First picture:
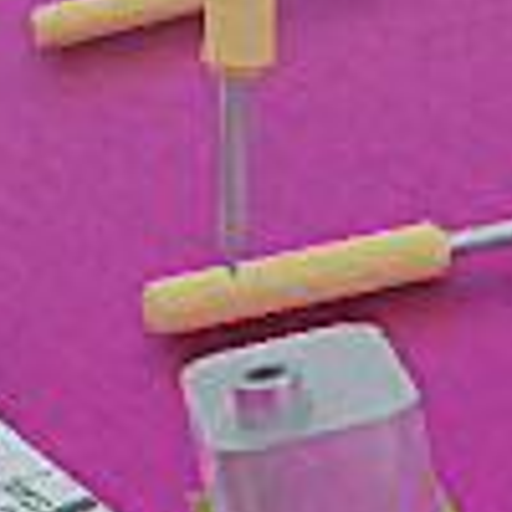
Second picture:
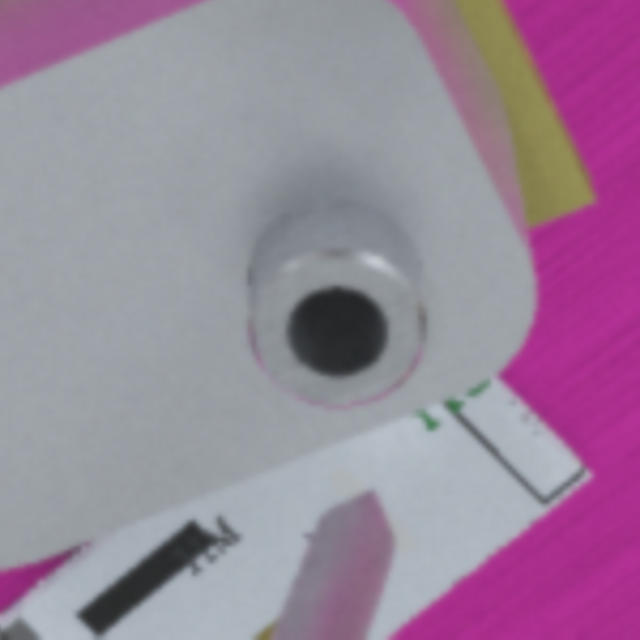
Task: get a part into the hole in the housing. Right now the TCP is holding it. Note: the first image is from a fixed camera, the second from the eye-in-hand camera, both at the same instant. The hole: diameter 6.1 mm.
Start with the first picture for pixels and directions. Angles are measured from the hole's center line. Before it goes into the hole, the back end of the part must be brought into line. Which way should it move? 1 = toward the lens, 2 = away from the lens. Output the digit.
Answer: 1
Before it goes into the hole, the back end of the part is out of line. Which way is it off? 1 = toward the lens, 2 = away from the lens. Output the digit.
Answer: 2
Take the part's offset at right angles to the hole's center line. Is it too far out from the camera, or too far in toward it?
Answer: Too far in toward the camera, 1.0 mm.
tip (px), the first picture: (232, 275)
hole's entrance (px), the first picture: (266, 372)
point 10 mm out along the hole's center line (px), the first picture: (251, 307)
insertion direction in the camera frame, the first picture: [0.16, 0.93, 0.33]
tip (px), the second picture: (371, 495)
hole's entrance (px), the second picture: (337, 332)
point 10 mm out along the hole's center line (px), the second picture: (341, 422)
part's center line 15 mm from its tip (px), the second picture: (330, 609)
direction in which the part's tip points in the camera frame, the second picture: [0.24, -0.10, 0.96]
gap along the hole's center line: 15.4 mm
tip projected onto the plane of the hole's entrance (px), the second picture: (363, 349)
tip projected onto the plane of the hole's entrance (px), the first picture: (255, 377)
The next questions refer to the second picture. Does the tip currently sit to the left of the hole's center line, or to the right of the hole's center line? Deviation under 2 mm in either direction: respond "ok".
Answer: ok
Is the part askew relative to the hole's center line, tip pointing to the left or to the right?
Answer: right
